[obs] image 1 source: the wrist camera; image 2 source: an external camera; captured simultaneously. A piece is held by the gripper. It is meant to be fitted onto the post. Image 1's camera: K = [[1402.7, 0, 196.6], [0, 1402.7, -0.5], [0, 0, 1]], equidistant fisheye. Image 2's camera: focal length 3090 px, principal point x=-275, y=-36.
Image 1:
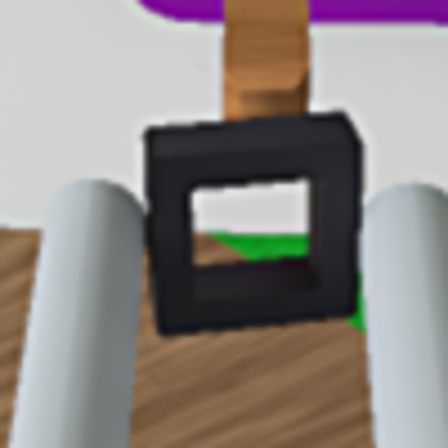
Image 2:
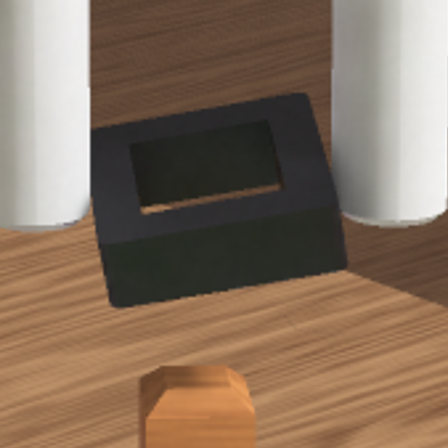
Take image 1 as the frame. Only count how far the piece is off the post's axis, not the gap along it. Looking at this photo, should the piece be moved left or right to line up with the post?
It should be moved right.
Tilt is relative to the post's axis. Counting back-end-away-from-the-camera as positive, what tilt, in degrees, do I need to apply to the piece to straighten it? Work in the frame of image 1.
11 degrees
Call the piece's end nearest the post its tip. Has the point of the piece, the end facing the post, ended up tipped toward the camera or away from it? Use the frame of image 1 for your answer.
Away from it
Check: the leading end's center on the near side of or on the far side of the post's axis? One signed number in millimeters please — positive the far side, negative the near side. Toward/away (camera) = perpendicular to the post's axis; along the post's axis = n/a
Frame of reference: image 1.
3
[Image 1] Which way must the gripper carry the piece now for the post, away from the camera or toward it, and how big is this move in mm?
Toward the camera, 3 mm.
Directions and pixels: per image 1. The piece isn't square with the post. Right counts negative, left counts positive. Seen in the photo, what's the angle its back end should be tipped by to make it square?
10°
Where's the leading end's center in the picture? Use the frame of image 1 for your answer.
x=246, y=207
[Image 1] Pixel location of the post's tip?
x=266, y=110
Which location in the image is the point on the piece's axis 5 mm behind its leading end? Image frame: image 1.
x=255, y=232
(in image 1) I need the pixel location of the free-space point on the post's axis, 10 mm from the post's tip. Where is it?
x=267, y=170
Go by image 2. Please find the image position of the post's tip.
x=196, y=376
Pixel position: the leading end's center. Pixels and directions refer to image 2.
x=217, y=231
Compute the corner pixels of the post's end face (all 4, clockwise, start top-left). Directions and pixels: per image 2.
x=162, y=365, x=224, y=365, x=230, y=388, x=167, y=389
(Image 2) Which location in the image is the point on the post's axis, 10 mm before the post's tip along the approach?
x=196, y=271
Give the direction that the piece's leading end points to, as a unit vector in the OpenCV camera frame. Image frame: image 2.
[0.22, 0.88, 0.41]
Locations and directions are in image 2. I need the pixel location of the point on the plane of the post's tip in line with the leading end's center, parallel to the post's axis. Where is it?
x=216, y=366
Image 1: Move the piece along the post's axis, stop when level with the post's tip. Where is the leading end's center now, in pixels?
x=246, y=128
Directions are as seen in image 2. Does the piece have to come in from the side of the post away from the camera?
Yes
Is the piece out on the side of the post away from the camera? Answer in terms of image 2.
Yes
